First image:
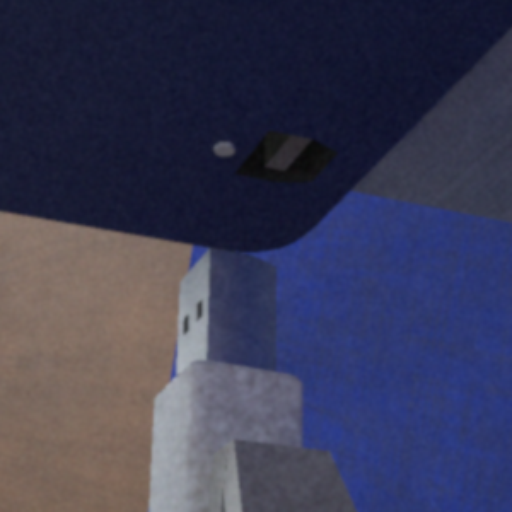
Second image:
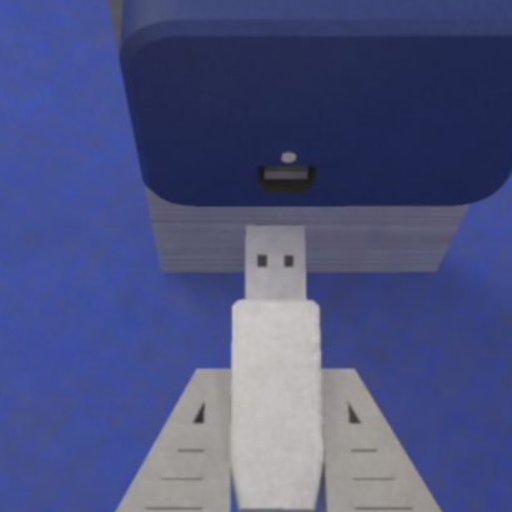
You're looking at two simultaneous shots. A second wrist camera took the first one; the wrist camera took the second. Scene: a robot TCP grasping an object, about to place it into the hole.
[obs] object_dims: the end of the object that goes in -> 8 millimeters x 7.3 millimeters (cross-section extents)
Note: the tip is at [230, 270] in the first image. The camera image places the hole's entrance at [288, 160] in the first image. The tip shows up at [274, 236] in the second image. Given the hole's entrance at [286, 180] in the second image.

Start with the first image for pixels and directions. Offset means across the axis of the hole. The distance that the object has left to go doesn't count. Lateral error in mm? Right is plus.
-6 mm
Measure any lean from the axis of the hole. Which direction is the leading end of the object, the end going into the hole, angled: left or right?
right
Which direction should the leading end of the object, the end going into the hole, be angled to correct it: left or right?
left
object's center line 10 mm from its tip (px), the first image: [227, 366]
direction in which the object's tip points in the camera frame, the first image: [0.03, -0.92, 0.39]
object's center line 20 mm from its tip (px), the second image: [275, 371]
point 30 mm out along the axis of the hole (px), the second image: [290, 370]
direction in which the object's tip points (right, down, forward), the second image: [0.01, -0.91, 0.42]
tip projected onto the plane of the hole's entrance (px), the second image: [272, 161]
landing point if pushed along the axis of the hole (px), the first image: [228, 160]
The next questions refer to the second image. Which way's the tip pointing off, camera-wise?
Away from the camera.
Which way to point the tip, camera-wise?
Toward the camera.
